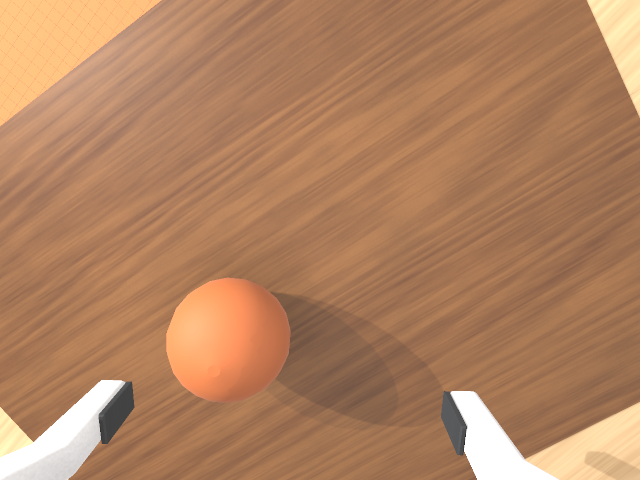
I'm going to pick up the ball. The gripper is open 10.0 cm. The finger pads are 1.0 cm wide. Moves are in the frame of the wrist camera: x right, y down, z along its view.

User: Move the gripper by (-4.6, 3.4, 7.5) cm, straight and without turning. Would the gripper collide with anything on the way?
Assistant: No

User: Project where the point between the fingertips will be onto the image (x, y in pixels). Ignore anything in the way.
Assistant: (210, 406)

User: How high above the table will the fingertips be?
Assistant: 6.7 cm
